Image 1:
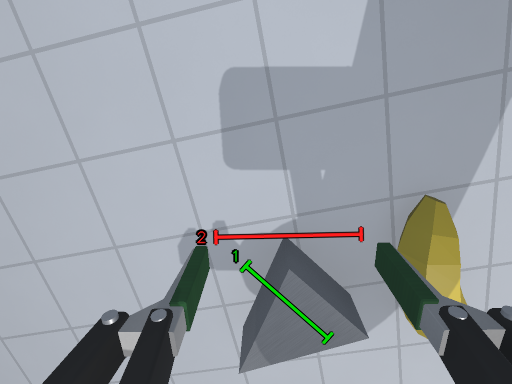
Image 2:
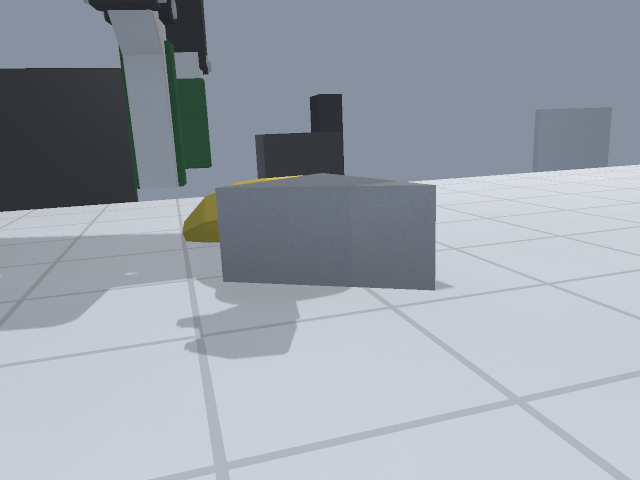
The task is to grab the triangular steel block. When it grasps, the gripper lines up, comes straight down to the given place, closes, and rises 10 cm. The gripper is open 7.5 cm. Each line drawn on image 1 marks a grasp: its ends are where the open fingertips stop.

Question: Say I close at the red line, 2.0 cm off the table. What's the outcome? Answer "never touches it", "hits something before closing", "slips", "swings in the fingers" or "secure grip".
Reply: never touches it
